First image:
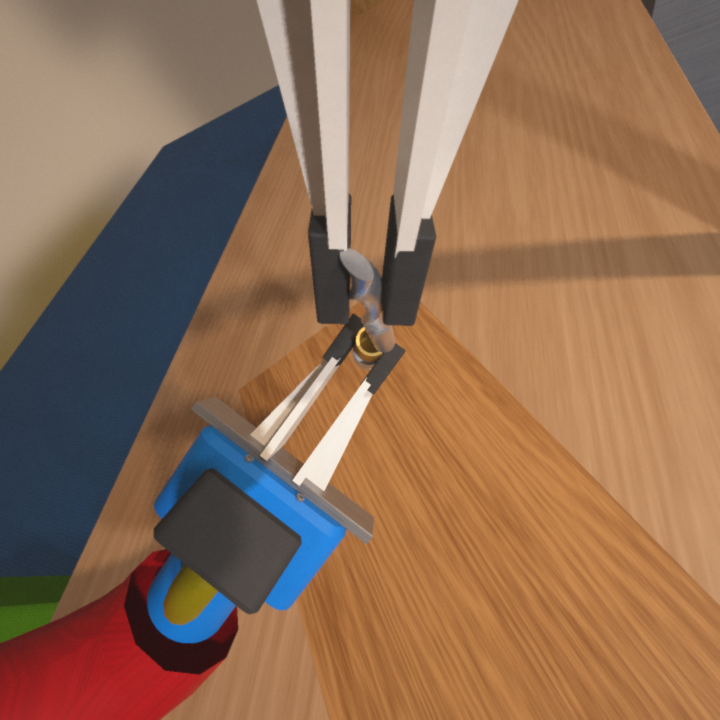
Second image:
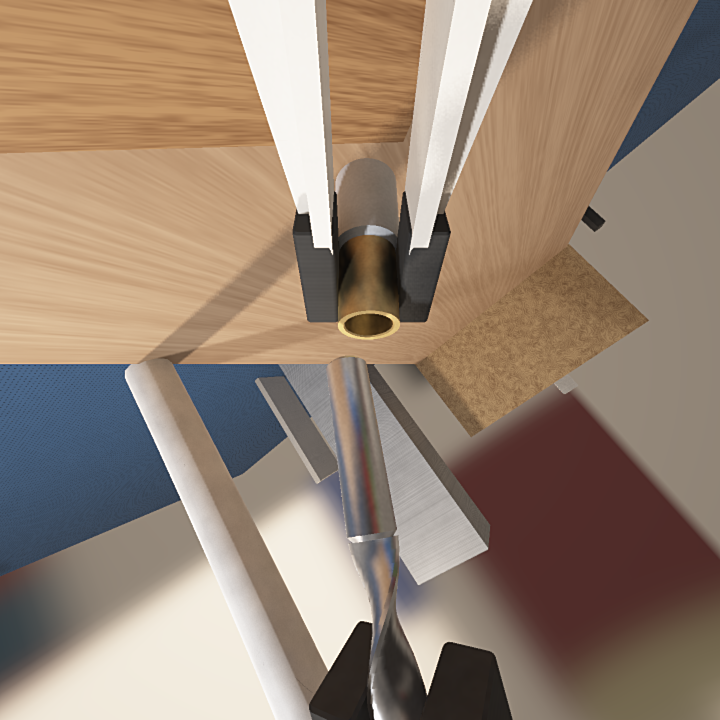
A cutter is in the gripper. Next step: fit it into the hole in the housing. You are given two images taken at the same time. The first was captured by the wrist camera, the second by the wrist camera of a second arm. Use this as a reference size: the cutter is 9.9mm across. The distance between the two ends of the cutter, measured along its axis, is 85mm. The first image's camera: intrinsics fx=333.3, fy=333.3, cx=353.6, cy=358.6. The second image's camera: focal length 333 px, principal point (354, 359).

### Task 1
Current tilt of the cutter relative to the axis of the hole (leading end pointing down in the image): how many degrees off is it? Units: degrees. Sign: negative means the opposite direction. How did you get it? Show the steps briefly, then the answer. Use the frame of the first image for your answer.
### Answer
Leading end at (384, 342)
50 mm back along its center line: (373, 311)
If it were straight, that would be at (400, 312)
The difference has a component of 1.9 px up in the image
At about 3.06 px/mm, that's 1.9 / 3.06 = 0.6 mm
Its rear end leans asin(0.6 / 50) = 1° that way, so its leading end points down in the image
Answer: 1

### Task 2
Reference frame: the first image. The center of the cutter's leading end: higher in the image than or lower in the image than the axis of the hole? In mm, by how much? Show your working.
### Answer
Leading end at (384, 342), hole at (372, 340)
Gap along the axis ≈ 9.8 mm
Pushed straight in, it lands at (382, 346)
Its miss has a component of 5.8 px down in the image
Scale that way ≈ 1.99 px/mm
Offset = 5.8 / 1.99 = 2.9 mm
Answer: 2.9 mm lower

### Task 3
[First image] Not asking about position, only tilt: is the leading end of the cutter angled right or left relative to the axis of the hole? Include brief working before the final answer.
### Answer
Leading end at (384, 342)
50 mm back along its center line: (373, 311)
If it were straight, that would be at (400, 312)
The difference has a component of 26.5 px left
At about 3.15 px/mm, that's 26.5 / 3.15 = 8.4 mm
Its rear end leans asin(8.4 / 50) = 10° that way, so its leading end points right
Answer: Right

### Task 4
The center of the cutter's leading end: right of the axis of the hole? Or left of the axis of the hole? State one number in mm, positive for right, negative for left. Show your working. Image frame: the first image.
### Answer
Leading end at (384, 342), hole at (372, 340)
Gap along the axis ≈ 9.8 mm
Pushed straight in, it lands at (382, 346)
Its miss has a component of 10.2 px right
Scale that way ≈ 2.02 px/mm
Offset = 10.2 / 2.02 = 5.0 mm
Answer: 5.0
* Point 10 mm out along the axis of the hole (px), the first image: (373, 336)
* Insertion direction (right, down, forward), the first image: [-0.01, 0.14, 0.99]
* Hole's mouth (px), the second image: (368, 326)
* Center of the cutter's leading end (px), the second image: (345, 363)
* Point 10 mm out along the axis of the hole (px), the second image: (369, 362)
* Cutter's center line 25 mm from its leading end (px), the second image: (361, 468)
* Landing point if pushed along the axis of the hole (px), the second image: (346, 327)
